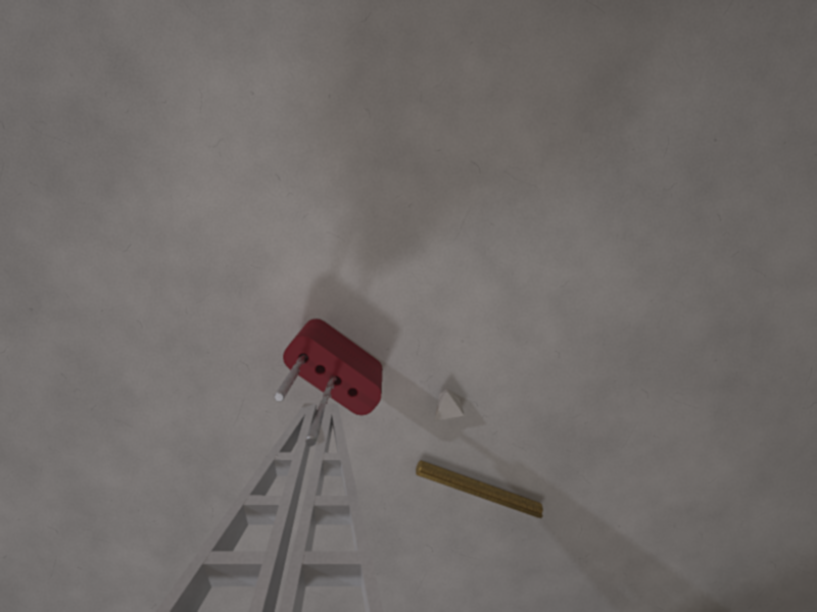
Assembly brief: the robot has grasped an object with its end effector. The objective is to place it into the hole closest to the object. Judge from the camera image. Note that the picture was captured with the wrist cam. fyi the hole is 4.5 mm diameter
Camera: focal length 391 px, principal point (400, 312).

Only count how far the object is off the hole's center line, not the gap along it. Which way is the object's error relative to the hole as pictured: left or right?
Left
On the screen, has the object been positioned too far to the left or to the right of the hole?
It has been positioned too far to the left.
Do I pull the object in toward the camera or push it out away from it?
Push it out away from the camera, 1.5 mm.
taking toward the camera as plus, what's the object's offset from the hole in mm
+1.5 mm
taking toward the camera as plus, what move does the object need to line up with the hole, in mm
-1.5 mm
